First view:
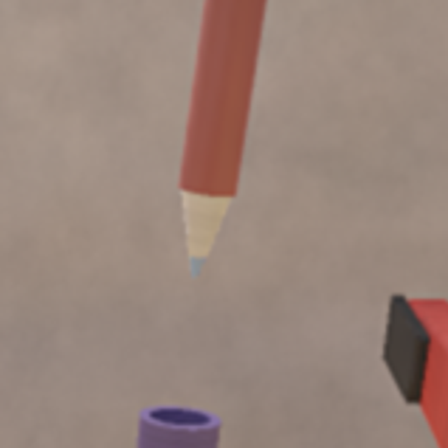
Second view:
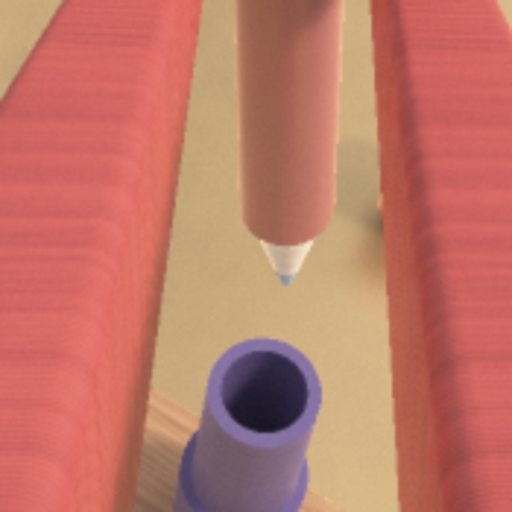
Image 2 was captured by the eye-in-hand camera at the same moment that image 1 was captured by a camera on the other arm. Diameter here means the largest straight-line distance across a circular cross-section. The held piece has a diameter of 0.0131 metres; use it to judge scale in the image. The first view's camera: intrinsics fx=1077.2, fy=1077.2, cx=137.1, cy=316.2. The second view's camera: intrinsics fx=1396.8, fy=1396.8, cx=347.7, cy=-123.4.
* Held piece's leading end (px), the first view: (194, 276)
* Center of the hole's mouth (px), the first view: (180, 417)
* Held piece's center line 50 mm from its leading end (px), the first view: (228, 48)
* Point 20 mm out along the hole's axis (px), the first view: (187, 331)
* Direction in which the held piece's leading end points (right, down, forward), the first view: [-0.13, 0.95, 0.29]
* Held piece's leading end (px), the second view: (286, 282)
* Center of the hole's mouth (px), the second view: (264, 391)
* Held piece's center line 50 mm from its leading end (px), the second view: (288, 62)
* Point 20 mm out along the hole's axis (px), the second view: (280, 327)
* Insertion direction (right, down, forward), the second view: [-0.16, 0.73, 0.66]
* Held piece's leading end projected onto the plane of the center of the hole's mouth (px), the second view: (259, 390)
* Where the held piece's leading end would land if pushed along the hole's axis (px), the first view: (181, 418)
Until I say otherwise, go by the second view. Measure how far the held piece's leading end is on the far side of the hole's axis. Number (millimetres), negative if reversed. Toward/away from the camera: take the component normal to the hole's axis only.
-0.2
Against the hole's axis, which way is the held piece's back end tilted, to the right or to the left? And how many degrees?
Left, 7°
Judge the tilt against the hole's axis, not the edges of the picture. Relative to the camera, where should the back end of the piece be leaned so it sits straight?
Away from the camera
